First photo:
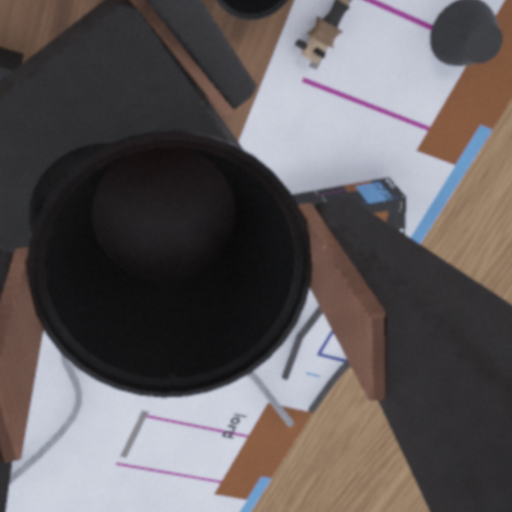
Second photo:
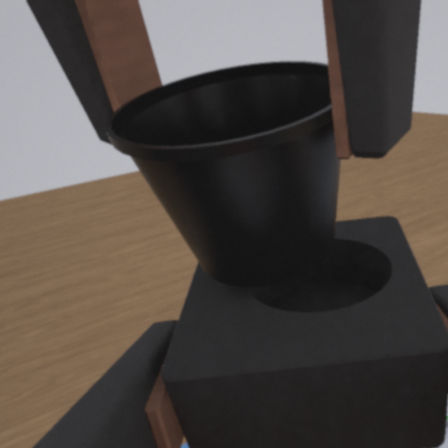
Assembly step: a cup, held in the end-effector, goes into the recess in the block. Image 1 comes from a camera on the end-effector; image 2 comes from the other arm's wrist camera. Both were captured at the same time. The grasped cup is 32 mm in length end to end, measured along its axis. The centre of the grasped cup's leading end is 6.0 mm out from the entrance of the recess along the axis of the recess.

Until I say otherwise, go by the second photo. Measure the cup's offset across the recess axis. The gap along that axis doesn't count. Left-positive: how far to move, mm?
-10.6 mm

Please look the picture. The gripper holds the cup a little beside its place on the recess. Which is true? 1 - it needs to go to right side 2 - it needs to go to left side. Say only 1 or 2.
1

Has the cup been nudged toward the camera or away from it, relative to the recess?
Away from it

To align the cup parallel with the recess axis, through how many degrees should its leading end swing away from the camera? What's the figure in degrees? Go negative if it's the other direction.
-6

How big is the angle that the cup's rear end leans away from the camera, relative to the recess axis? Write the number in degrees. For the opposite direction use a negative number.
-6

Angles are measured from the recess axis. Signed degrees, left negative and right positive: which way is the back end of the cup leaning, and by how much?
-3°

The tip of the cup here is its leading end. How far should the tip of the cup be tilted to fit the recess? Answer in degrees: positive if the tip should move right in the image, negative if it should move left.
-3°
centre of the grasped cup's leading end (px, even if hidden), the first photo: x=164, y=213
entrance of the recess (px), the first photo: x=109, y=218
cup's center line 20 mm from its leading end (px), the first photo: x=168, y=248
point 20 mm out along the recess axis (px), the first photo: x=109, y=264
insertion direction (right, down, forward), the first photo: [-0.10, -0.46, 0.88]
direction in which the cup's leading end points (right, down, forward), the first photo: [-0.08, -0.35, 0.93]
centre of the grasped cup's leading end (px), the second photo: x=267, y=245
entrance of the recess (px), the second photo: x=319, y=271
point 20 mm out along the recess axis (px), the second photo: x=309, y=184
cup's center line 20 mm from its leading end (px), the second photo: x=246, y=159
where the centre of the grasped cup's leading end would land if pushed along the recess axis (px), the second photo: x=271, y=268
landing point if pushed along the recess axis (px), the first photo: x=162, y=202
